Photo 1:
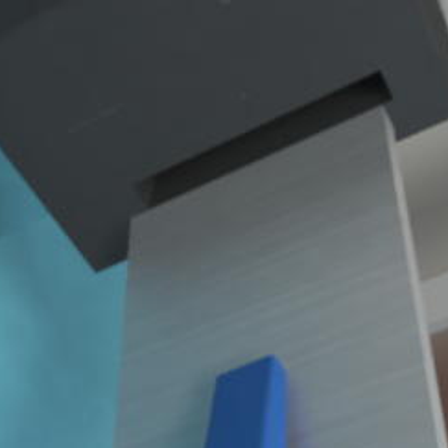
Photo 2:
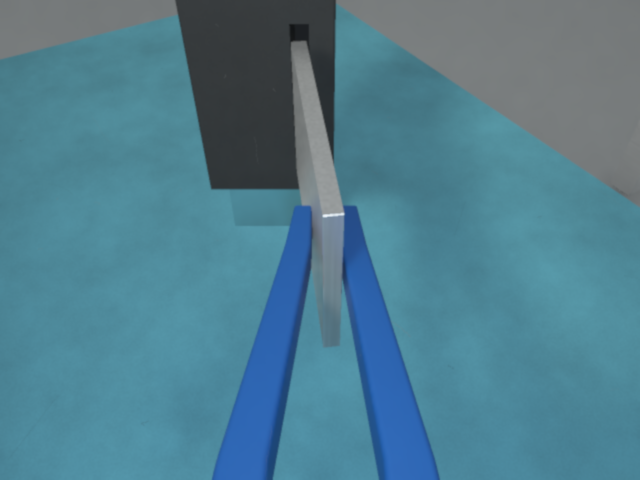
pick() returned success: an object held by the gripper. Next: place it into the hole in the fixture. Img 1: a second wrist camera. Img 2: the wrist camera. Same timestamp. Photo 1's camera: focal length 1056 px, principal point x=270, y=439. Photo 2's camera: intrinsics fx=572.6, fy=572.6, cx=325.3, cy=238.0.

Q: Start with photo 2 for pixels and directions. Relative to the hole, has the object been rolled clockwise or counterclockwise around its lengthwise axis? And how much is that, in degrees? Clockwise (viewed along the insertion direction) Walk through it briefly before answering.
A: Across its leading end, its midline runs from x=294, y=111 to x=307, y=110
Matched to the hole, that would run from x=294, y=111 to x=307, y=110
So it's rolled about 0°
Final answer: 0 deg
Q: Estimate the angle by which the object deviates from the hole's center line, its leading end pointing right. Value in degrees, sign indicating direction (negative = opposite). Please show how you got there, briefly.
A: Leading end at x=300, y=111
50 mm back along its center line: x=317, y=205
If it were straight, that would be at x=296, y=206
The difference has a component of 21.5 px right
At about 3.36 px/mm, that's 21.5 / 3.36 = 6.4 mm
Its rear end leans asin(6.4 / 50) = 7° that way, so its leading end points left
Final answer: -7
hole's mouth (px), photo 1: x=257, y=143
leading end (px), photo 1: x=257, y=173
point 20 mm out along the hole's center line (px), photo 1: x=254, y=199
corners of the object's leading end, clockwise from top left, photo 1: x=131, y=217, x=381, y=104, x=392, y=125, x=144, y=234
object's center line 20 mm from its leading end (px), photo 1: x=259, y=243
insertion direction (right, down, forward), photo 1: [0.03, -0.71, 0.71]
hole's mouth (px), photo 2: x=301, y=95
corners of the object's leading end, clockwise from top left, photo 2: x=290, y=41, x=306, y=40, x=309, y=169, x=296, y=170
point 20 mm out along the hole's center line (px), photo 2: x=299, y=126
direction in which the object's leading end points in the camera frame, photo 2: [-0.13, -0.71, 0.69]
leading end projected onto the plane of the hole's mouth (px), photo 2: x=301, y=94
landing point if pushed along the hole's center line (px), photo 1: x=258, y=144
